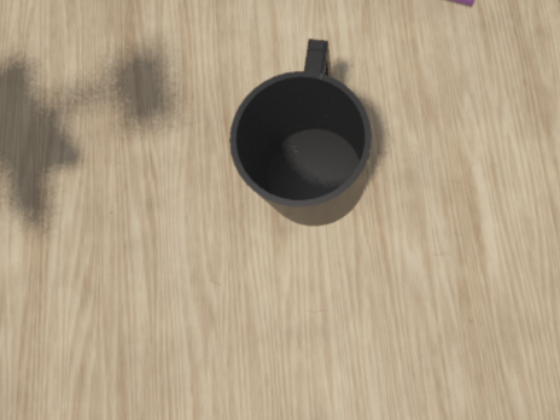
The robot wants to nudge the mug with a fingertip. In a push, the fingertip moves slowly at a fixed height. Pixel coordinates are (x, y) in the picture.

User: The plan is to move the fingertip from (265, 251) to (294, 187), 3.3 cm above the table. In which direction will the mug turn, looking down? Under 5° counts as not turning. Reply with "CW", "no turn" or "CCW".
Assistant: no turn
